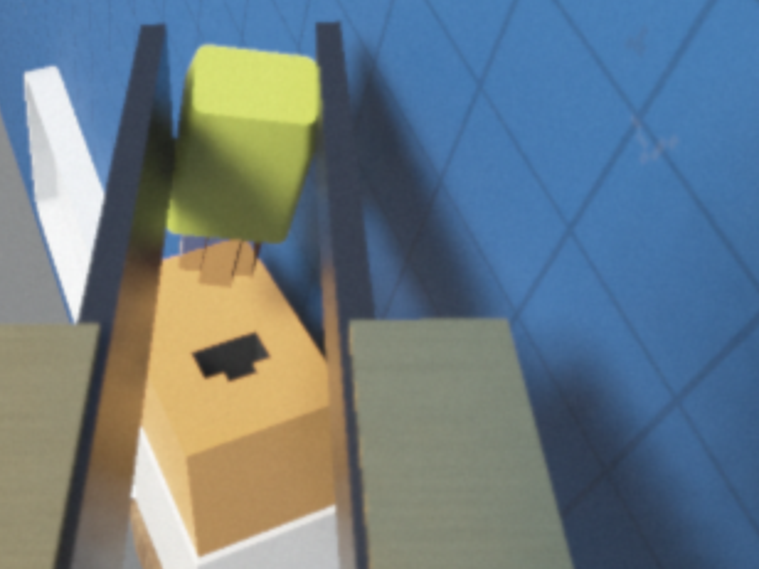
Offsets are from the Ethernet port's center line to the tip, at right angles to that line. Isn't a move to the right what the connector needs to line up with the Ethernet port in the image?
Yes

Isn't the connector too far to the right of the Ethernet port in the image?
No

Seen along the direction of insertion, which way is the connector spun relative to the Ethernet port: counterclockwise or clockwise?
It's spun clockwise.

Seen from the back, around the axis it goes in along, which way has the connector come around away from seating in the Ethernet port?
Clockwise

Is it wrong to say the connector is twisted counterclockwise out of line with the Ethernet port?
Yes

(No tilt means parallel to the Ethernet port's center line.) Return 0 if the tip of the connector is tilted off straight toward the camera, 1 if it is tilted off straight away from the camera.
1

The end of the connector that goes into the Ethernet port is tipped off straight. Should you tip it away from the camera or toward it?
toward

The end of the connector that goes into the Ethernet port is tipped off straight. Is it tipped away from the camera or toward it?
away

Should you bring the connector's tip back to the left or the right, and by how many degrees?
The right, 9°
